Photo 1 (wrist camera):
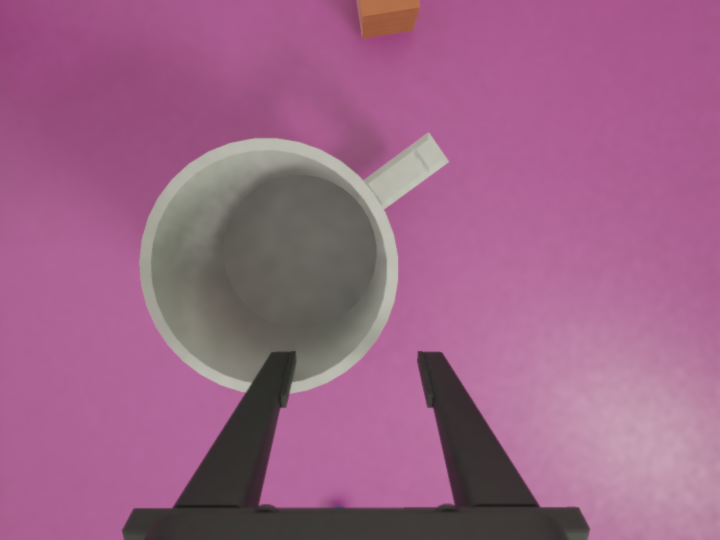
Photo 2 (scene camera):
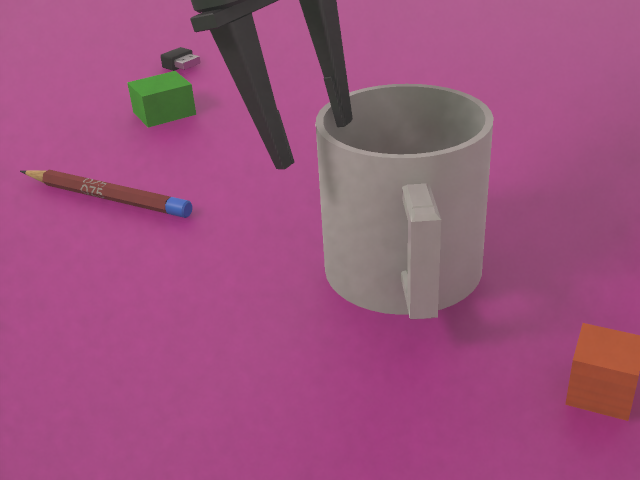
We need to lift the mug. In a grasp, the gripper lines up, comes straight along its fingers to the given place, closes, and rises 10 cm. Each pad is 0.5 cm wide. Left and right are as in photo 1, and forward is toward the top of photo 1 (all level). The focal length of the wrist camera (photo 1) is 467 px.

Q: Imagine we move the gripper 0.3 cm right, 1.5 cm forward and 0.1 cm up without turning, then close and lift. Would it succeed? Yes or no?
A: Yes

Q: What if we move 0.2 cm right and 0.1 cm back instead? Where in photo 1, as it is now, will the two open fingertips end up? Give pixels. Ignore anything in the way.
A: (302, 360) and (423, 360)

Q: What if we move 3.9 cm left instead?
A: (180, 356) and (301, 356)
